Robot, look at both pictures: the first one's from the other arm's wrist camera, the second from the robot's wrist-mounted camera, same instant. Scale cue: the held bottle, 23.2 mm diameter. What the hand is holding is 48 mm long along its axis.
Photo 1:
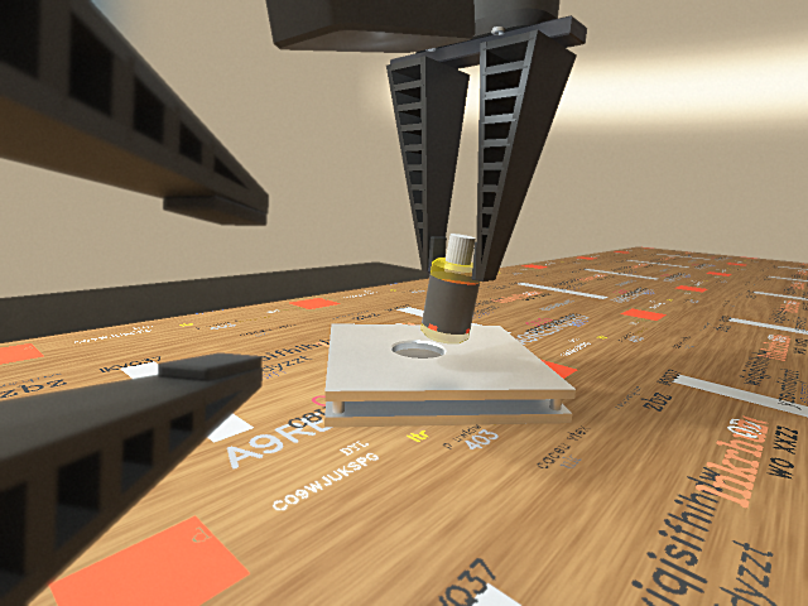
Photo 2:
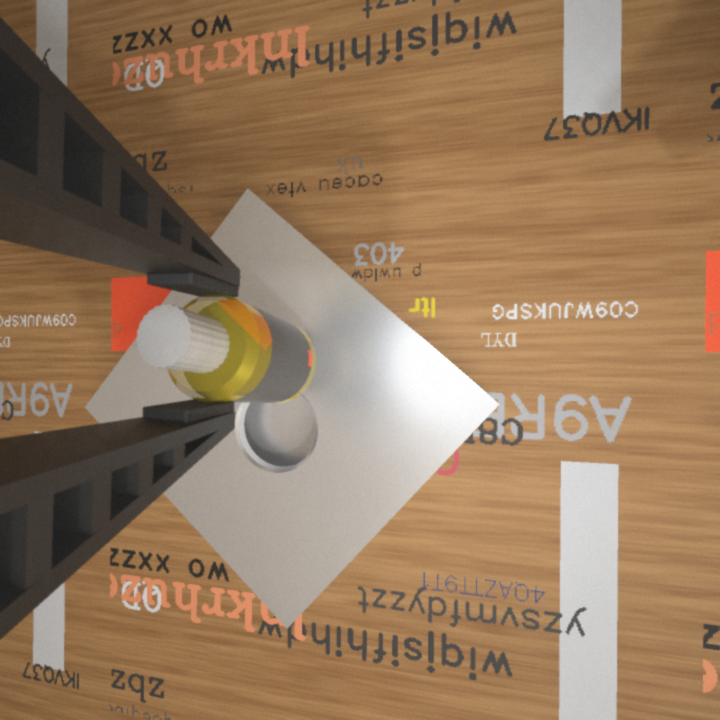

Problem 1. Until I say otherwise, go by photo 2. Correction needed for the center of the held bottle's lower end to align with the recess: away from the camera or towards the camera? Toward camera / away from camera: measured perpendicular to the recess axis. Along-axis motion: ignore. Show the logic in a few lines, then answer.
Photo 2: leading end at x=281, y=363, recess at x=275, y=428
Photo 1: leading end at x=443, y=336, recess at x=418, y=348
Let g be the gap along the axis, d the offset away from photo 2's camera, and s the offset downward in photo 2
s ≈ -19.2 mm
In photo 2 it looks -7.9 mm out along the axis: 0.44 g + 0.89 d + 0.14 s = -7.9
In photo 1 it looks 6.6 mm out along the axis: 0.95 g + 0.28 d + 0.14 s = 6.6
Solving: g = 13.5 mm, d = -12.5 mm
Answer: Away
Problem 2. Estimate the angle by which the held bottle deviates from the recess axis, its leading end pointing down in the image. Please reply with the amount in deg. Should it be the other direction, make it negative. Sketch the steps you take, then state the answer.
Leading end at x=281, y=363
30 mm back along its center line: x=222, y=349
If it were straight, that would be at x=226, y=364
The difference has a component of 15.5 px up in the image
At about 4.49 px/mm, that's 15.5 / 4.49 = 3.5 mm
Its back end leans asin(3.5 / 30) = 7° that way, so its leading end points down in the image
Answer: 7
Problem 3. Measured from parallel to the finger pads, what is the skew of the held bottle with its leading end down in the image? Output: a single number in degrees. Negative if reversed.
6
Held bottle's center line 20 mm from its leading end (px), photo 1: x=451, y=296
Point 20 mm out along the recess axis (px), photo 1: x=420, y=311
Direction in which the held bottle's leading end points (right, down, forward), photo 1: [-0.15, 0.95, 0.26]
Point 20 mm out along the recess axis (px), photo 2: x=245, y=439
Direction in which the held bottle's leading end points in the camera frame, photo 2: [0.25, 0.11, 0.96]
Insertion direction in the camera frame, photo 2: [0.22, 0.00, 0.98]
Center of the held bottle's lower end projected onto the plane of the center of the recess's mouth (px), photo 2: x=298, y=362
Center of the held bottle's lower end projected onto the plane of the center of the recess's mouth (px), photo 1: x=442, y=363
